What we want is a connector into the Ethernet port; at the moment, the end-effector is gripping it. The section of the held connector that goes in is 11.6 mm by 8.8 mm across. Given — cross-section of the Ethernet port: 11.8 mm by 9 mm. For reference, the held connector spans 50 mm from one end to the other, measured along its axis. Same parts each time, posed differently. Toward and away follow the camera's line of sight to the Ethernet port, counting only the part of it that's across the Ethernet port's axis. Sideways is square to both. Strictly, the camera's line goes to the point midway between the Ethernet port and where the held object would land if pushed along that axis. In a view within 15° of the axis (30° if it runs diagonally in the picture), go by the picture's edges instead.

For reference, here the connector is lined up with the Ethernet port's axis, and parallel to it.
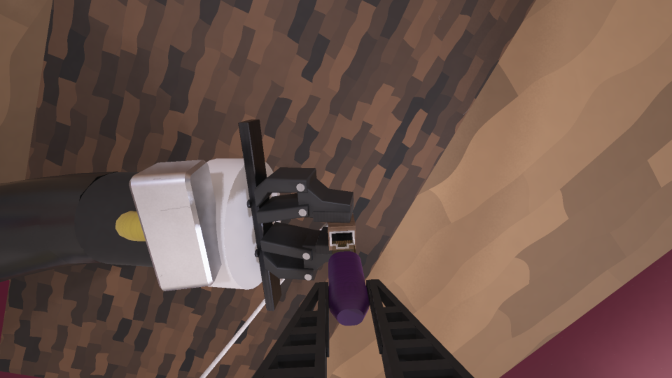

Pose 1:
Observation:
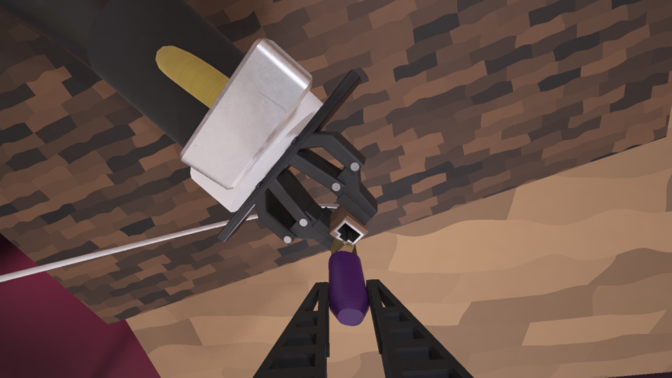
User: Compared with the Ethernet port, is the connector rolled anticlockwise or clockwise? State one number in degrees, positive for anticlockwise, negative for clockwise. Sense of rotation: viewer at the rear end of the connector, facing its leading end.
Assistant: 25

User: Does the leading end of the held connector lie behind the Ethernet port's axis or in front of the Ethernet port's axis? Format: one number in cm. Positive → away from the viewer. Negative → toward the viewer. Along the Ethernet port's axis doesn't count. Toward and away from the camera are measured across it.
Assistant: 0.38

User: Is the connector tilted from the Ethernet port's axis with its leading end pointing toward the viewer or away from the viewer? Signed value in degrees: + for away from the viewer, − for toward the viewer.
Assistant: 2

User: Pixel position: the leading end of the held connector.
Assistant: x=342, y=245

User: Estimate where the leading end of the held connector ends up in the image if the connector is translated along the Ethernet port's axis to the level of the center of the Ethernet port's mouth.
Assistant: x=342, y=239

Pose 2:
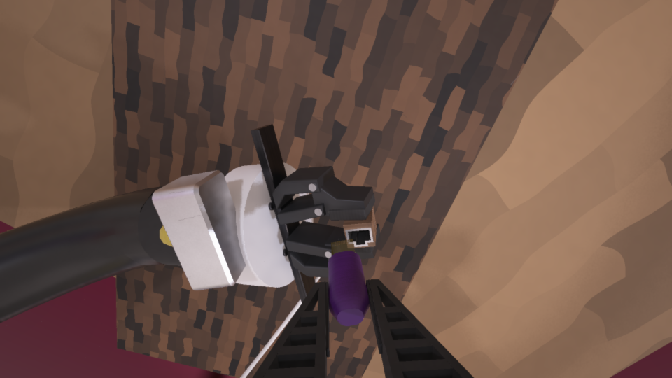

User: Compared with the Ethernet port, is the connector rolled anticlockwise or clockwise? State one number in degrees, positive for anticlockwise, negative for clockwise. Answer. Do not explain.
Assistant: -1

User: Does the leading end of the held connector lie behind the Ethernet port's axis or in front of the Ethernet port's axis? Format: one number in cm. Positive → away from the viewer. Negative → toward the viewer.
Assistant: 0.46

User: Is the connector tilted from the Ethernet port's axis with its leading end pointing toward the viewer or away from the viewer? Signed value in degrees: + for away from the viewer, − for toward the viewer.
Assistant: 4

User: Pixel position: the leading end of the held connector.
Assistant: x=342, y=245

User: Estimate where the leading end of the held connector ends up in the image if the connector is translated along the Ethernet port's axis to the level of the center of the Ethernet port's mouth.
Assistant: x=344, y=240

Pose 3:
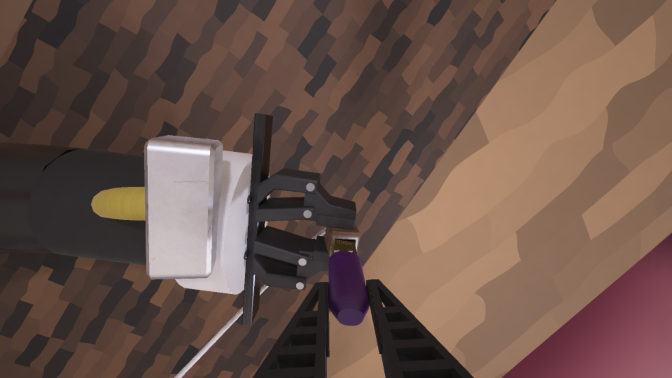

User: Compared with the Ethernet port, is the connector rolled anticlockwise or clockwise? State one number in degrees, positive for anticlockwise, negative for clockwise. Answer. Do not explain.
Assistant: -3

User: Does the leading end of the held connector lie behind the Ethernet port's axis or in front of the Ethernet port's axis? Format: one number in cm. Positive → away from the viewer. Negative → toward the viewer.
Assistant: -0.16

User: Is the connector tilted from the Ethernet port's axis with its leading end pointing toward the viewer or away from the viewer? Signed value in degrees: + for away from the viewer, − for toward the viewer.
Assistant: -3

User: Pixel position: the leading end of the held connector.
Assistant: x=342, y=245

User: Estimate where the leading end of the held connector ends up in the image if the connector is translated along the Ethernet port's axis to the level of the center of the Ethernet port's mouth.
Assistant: x=341, y=243

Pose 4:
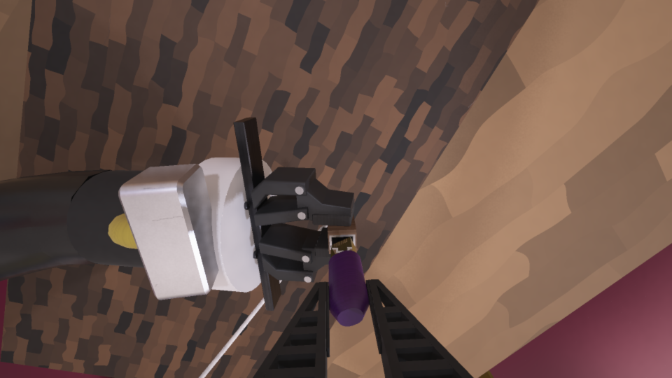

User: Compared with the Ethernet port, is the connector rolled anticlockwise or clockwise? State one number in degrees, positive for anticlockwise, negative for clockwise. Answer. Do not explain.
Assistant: 23

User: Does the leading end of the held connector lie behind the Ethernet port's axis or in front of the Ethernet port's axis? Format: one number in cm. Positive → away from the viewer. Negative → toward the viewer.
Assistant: 0.00

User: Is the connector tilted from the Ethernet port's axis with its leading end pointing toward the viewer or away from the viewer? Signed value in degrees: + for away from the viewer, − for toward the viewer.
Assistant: 3

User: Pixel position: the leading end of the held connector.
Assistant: x=342, y=245

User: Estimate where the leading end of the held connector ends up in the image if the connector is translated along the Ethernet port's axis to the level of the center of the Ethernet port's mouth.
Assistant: x=342, y=242

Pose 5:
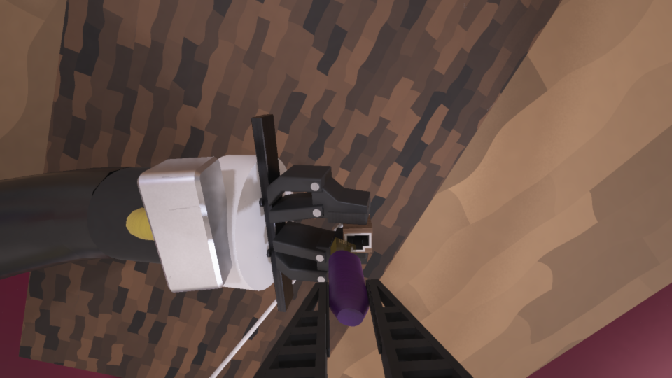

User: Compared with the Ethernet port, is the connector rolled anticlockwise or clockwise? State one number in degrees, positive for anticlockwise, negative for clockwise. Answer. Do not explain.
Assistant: -27

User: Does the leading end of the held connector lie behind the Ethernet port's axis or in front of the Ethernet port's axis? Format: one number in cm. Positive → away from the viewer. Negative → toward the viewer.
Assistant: 0.23

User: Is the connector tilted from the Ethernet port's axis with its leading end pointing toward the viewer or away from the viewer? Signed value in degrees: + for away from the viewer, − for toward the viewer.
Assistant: 1

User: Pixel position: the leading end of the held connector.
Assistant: x=342, y=245

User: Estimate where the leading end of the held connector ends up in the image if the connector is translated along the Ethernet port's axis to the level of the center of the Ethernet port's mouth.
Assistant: x=342, y=245

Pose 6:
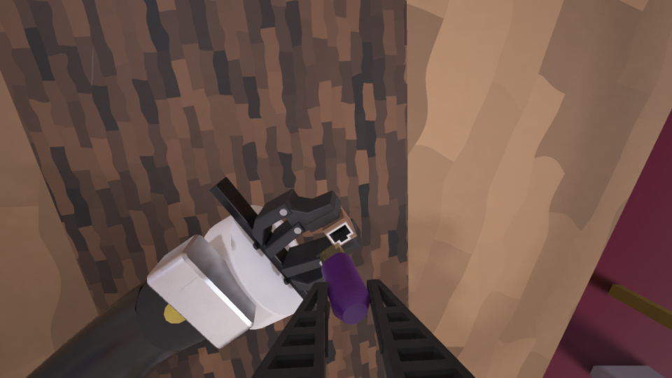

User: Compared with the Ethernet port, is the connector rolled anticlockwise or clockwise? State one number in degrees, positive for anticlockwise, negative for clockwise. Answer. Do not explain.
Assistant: 1

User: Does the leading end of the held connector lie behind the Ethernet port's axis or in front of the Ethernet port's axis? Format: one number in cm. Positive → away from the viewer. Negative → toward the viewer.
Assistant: -0.16

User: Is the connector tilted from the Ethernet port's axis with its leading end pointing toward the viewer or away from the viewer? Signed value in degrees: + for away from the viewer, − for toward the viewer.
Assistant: 2

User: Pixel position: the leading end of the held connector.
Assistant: x=331, y=251

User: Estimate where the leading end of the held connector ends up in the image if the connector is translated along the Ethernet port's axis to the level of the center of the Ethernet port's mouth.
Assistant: x=328, y=233
